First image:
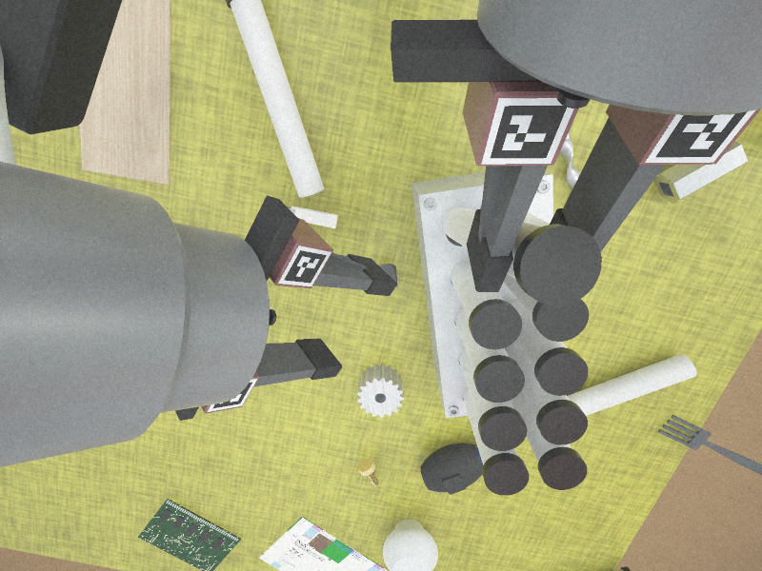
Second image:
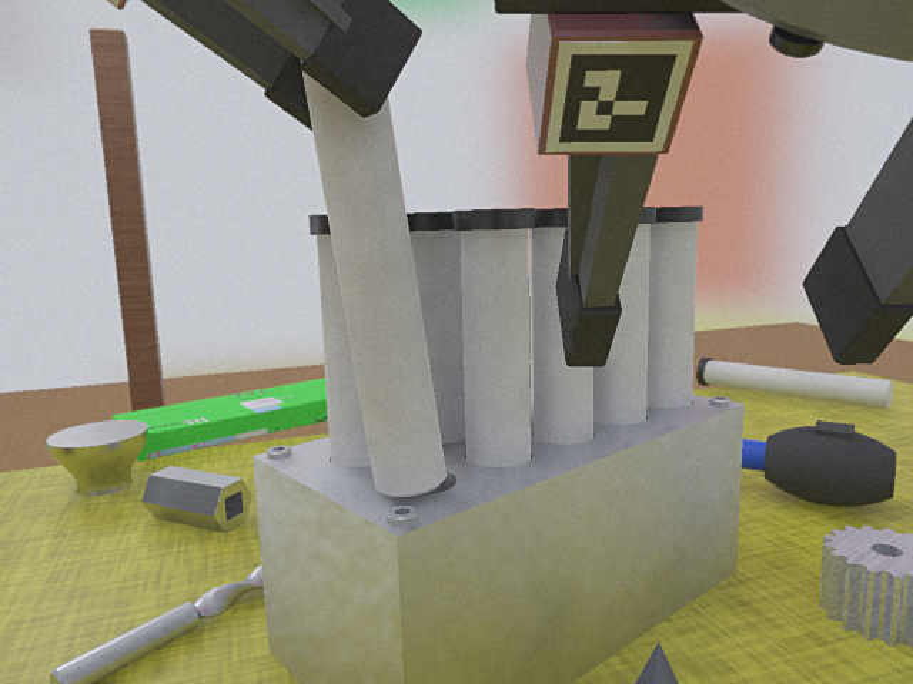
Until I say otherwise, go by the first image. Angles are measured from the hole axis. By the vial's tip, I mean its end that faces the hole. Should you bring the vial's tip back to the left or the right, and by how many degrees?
The right, 2°

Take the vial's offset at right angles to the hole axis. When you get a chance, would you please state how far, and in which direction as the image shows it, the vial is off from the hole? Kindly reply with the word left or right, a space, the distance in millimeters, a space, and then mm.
left 2 mm

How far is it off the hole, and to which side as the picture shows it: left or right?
2 mm to the left

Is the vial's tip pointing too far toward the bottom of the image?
Yes

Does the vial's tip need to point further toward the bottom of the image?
No

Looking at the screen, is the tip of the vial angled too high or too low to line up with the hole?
Too low

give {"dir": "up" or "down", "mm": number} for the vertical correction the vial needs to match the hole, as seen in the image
{"dir": "down", "mm": 4}
